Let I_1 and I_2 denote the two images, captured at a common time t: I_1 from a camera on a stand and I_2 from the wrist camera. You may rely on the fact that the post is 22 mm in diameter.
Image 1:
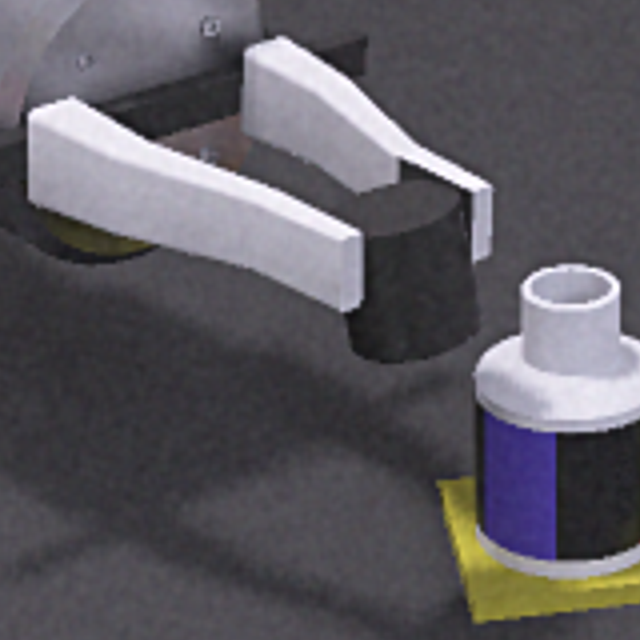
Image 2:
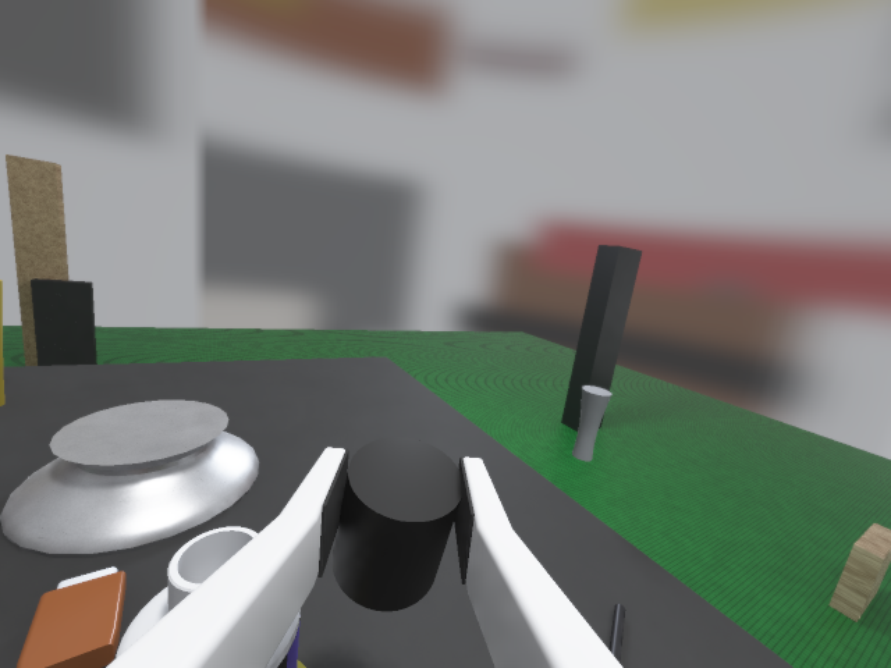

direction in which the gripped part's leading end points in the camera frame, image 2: [-0.24, 0.91, 0.33]
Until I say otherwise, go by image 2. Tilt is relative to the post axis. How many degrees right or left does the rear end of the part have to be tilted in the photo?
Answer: 3° left.
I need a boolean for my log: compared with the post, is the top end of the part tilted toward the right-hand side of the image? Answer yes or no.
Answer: yes
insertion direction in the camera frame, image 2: [-0.13, 0.97, 0.20]
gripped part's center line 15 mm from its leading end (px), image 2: (396, 515)
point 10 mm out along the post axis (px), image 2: (219, 522)
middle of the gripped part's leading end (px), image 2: (386, 557)
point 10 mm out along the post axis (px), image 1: (571, 245)
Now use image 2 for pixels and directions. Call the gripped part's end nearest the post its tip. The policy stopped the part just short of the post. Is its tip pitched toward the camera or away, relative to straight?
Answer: Its tip is pitched away from the camera.
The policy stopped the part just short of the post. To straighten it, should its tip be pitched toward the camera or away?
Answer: Its tip should be pitched toward the camera.
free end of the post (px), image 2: (218, 554)
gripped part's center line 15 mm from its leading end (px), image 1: (404, 268)
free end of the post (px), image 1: (571, 286)
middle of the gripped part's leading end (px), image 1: (417, 332)
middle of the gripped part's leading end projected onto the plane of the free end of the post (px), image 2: (384, 570)
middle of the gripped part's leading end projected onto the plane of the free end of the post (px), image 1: (417, 350)
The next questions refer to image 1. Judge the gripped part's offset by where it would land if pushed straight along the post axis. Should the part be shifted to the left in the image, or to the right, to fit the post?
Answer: It should be shifted to the right.
